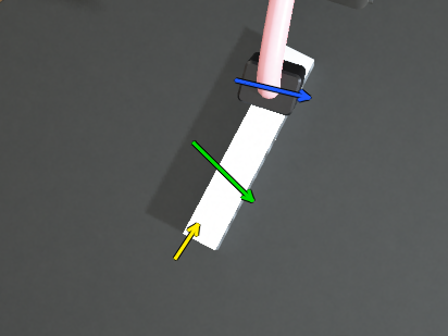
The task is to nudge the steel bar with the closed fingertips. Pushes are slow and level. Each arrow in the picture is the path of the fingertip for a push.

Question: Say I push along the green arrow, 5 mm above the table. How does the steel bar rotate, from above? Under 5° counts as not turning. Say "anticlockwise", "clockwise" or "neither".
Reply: anticlockwise
